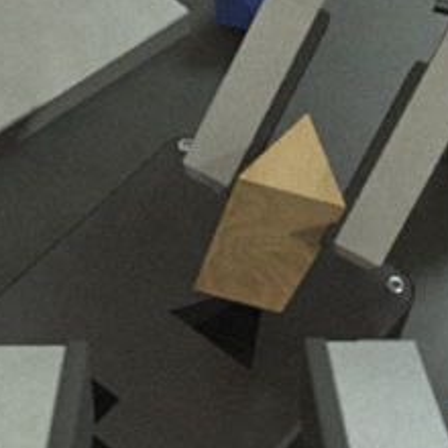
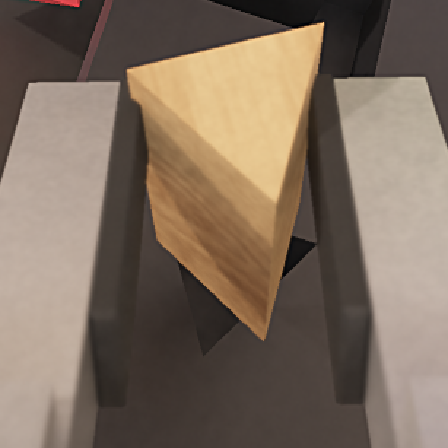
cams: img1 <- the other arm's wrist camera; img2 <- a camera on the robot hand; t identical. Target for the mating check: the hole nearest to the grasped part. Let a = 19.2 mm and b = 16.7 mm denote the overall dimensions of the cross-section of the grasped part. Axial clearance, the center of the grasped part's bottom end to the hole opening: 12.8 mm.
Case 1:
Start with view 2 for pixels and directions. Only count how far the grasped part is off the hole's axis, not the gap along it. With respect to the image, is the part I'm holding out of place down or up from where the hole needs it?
down

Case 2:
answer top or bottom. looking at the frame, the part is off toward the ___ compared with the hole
bottom

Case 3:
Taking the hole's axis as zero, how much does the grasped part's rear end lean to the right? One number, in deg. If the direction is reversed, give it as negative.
-11

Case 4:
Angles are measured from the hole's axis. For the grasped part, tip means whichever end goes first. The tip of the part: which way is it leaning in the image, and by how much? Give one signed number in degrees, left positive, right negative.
-11°

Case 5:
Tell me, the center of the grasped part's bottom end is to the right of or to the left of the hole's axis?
left

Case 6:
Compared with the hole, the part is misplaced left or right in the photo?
Left

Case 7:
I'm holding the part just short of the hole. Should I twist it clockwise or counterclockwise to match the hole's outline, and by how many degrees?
Clockwise, 29 degrees.

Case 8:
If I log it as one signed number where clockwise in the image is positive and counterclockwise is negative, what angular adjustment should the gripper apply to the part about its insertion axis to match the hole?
29°
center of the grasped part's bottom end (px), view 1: [242, 277]
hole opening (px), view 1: [228, 320]
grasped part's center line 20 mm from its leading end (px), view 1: [264, 232]
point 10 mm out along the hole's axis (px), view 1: [230, 296]
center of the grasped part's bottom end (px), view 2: [240, 260]
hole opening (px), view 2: [227, 263]
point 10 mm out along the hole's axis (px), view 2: [242, 241]
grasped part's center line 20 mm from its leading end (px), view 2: [240, 199]
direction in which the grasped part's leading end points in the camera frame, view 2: [0.01, 0.43, 0.90]
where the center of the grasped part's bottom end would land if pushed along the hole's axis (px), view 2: [221, 287]
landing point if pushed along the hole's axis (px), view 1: [238, 310]

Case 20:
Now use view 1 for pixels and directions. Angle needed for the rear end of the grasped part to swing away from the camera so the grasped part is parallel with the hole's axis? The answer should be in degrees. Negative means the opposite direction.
7
